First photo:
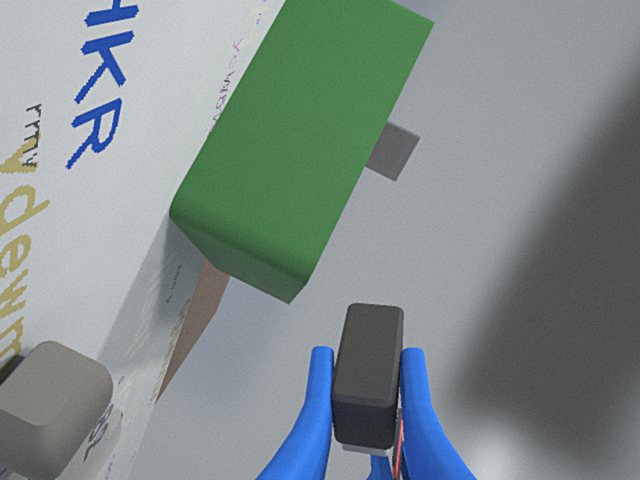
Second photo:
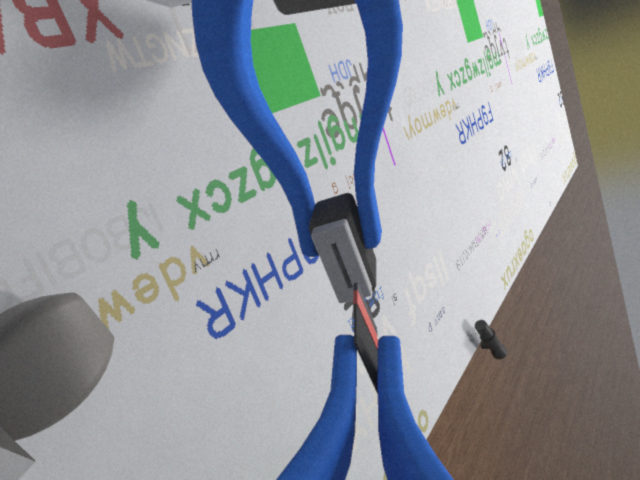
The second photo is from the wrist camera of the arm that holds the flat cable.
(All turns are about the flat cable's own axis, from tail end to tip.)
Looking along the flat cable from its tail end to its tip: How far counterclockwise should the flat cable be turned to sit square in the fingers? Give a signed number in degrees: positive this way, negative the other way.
-20
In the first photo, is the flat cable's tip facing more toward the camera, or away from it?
Toward
